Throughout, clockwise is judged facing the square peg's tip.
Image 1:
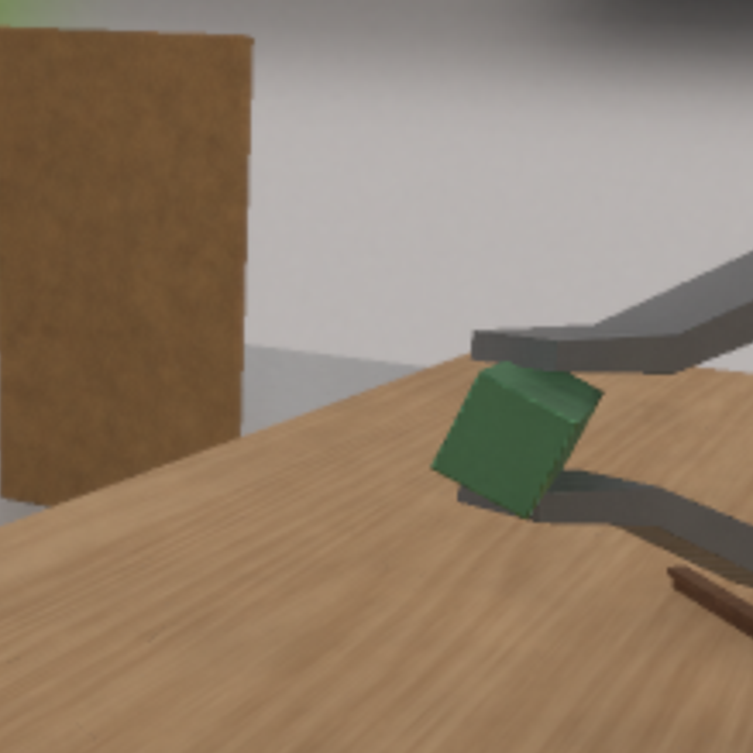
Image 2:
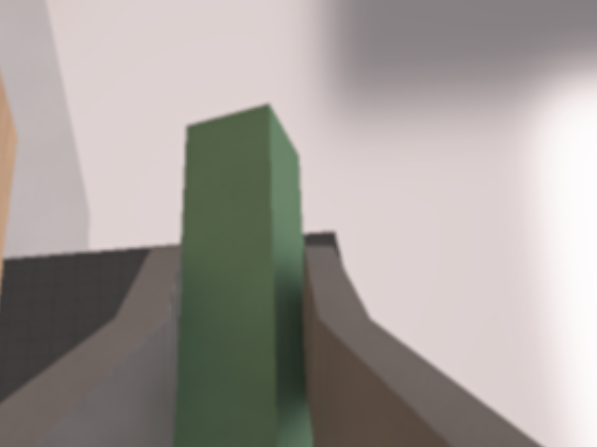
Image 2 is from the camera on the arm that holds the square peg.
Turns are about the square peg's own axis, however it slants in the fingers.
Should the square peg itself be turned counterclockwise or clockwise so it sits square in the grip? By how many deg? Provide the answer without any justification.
counterclockwise, 22°
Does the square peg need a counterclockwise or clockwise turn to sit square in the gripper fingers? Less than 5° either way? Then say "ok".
counterclockwise
